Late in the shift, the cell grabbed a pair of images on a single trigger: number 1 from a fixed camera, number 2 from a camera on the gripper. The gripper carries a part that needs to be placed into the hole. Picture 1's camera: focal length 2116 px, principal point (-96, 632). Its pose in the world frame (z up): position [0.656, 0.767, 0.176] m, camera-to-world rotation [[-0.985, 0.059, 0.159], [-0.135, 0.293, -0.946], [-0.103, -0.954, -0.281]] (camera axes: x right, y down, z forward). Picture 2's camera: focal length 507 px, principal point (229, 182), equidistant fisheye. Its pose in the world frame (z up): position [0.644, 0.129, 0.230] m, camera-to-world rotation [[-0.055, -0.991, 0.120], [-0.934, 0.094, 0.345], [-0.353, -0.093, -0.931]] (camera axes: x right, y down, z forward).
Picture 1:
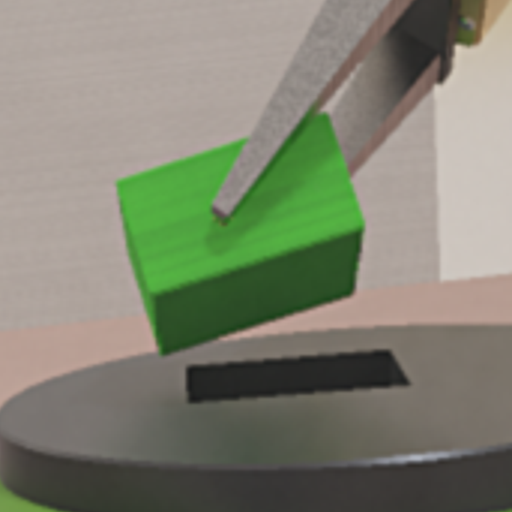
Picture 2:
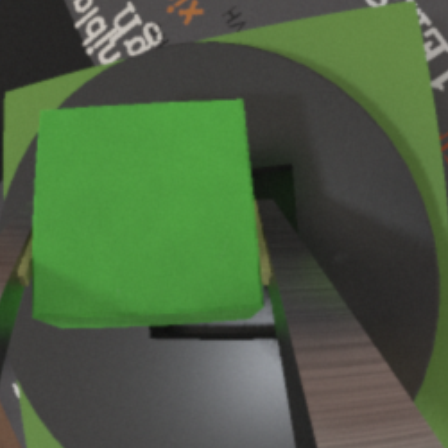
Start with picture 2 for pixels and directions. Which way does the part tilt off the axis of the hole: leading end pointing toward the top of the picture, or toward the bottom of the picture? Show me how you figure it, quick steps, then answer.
Leading end at (151, 234)
30 mm back along its center line: (142, 203)
If it were straight, that would be at (93, 234)
The difference has a component of 28.0 px toward the top of the picture
At about 3.98 px/mm, that's 28.0 / 3.98 = 7.0 mm
Its tail end leans asin(7.0 / 30) = 13° that way, so its leading end points toward the bottom of the picture
=> Down
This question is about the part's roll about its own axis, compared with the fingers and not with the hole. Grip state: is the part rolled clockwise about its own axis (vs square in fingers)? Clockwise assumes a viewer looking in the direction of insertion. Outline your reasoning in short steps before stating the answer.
Across its leading end, its midline runs from (65, 238) to (238, 230)
Square in the fingers, that would run from (65, 235) to (238, 233)
So it's rolled about 3° counterclockwise
=> No
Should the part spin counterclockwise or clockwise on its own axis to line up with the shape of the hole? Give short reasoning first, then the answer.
Across its leading end, its midline runs from (65, 238) to (238, 230)
Matched to the hole, that would run from (65, 235) to (238, 233)
So it's rolled about 3° counterclockwise
=> Clockwise
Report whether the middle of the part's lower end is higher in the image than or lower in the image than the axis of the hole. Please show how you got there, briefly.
Leading end at (151, 234), hole at (217, 257)
Gap along the axis ≈ 23.5 mm
Pushed straight in, it lands at (184, 234)
Its miss has a component of 24.1 px toward the top of the picture
Scale that way ≈ 2.92 px/mm
Offset = 24.1 / 2.92 = 8.3 mm
=> Higher
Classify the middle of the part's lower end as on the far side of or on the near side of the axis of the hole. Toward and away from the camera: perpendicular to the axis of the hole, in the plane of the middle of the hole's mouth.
Far side
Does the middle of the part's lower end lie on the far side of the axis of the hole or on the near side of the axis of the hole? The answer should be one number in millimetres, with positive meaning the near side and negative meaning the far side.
-11.7
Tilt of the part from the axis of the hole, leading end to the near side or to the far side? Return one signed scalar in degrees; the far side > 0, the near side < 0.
26
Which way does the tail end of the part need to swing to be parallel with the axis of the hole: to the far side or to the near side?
Far side
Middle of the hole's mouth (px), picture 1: (292, 375)
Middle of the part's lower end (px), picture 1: (258, 296)
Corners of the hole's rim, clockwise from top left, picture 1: (185, 365), (390, 348), (412, 386), (186, 403)
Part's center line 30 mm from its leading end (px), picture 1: (224, 192)
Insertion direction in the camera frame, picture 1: [0.10, 0.95, 0.28]
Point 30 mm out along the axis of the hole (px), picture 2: (177, 261)
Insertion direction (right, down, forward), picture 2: [0.35, 0.09, 0.93]
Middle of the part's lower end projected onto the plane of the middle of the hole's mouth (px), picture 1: (262, 385)
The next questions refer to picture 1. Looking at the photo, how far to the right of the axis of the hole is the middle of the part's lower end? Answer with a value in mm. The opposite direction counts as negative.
-7.9
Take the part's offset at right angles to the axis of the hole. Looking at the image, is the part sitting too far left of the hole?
Yes
